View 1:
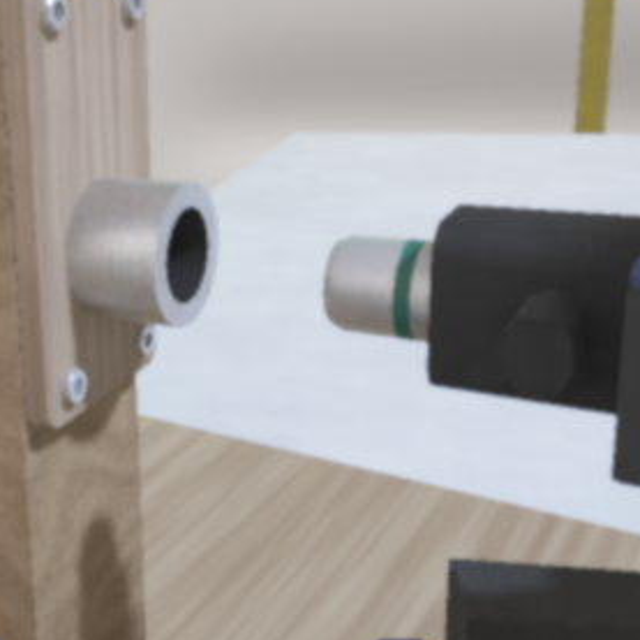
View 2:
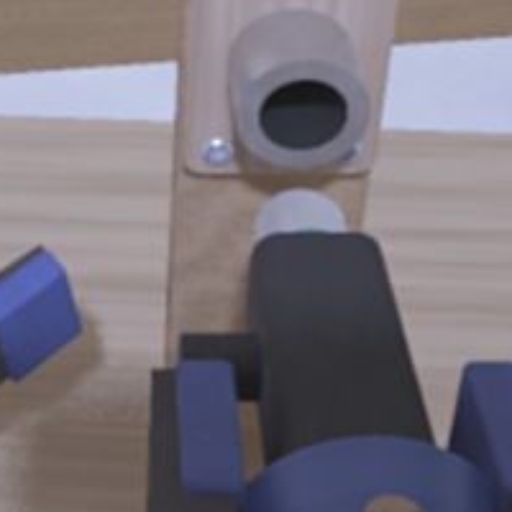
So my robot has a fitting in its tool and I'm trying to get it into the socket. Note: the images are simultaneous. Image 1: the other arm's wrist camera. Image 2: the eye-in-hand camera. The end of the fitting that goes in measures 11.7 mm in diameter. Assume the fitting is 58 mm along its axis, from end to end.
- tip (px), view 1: [336, 281]
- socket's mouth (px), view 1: [187, 255]
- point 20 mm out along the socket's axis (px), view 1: [334, 270]
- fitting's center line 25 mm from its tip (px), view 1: [570, 307]
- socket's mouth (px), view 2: [303, 115]
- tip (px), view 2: [297, 218]
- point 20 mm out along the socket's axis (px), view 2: [325, 209]
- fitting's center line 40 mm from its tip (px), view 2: [353, 489]
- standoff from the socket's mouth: 21.6 mm
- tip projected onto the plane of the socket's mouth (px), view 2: [276, 115]
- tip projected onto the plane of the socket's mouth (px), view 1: [174, 263]
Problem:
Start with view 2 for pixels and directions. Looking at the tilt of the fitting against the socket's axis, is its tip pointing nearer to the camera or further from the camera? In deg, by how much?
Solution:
0 degrees
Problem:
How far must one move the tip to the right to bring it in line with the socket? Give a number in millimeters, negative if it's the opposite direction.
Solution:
3.9
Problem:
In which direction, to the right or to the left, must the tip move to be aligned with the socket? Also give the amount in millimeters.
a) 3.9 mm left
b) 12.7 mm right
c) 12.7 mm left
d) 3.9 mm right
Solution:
d
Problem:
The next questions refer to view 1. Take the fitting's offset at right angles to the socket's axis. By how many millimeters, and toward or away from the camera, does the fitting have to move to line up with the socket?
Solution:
3.8 mm away from the camera.
